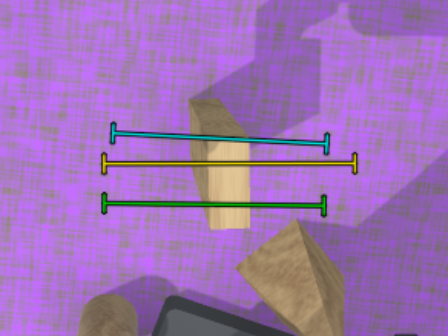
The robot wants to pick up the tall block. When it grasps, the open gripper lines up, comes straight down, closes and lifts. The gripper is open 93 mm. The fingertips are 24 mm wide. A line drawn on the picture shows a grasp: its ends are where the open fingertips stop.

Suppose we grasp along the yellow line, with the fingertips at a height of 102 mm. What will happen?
The fingers miss it, and close on air.
